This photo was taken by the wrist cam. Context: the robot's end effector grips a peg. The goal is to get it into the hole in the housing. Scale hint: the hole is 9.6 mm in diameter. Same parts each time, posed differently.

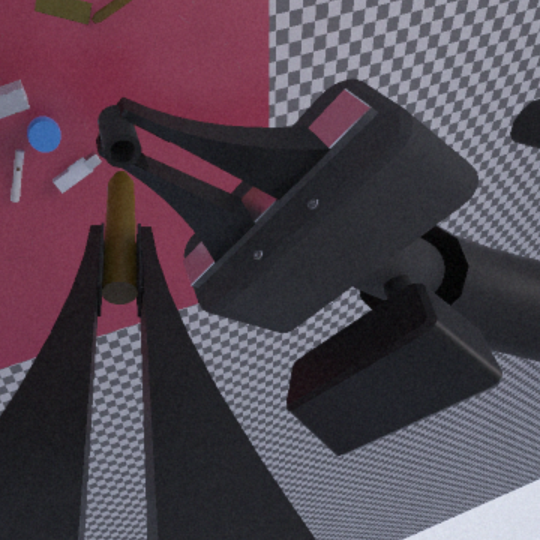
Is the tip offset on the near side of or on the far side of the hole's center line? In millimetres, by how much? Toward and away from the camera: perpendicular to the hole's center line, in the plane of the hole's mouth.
5.7 mm to the far side
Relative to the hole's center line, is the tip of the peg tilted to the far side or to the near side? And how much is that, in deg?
2 deg to the far side
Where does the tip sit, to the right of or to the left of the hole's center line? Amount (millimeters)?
2.8 mm left
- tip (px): (121, 176)
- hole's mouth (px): (122, 151)

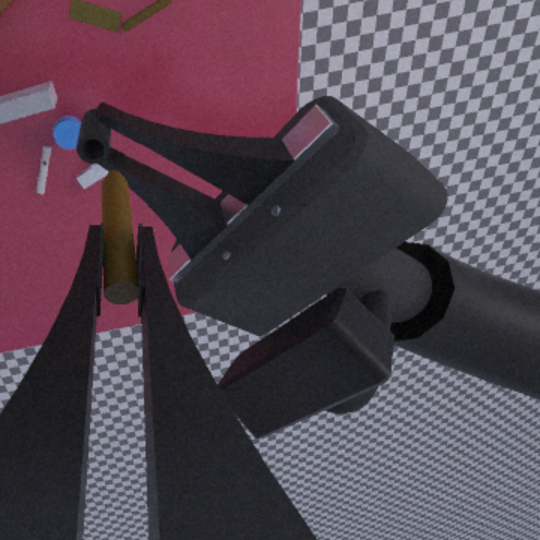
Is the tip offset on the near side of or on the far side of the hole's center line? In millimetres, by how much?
4.8 mm to the near side
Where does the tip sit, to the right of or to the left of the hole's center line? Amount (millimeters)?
8.8 mm right
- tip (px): (113, 176)
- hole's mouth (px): (93, 149)
